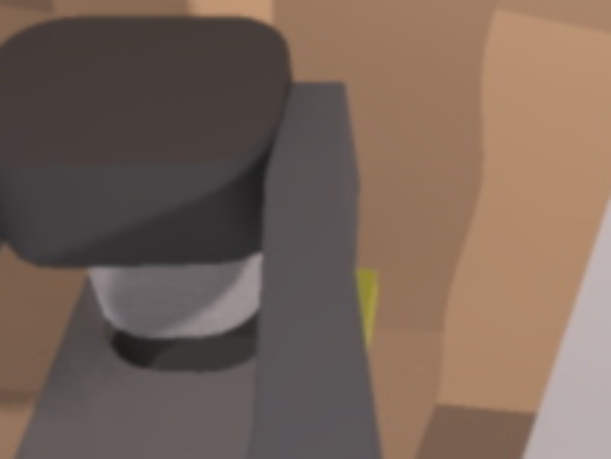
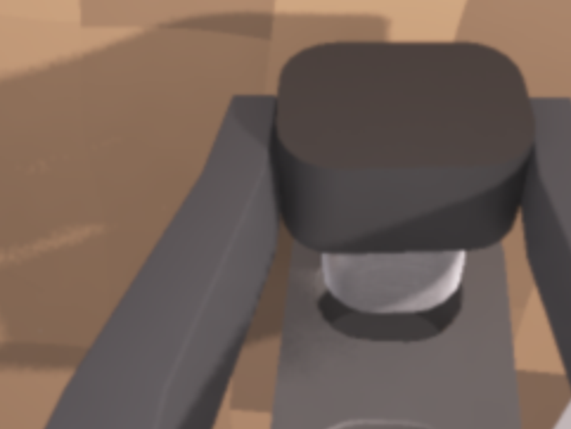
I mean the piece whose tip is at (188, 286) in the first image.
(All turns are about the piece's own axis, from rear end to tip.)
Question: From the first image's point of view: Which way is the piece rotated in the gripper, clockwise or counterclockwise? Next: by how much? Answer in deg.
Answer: counterclockwise, 5 degrees
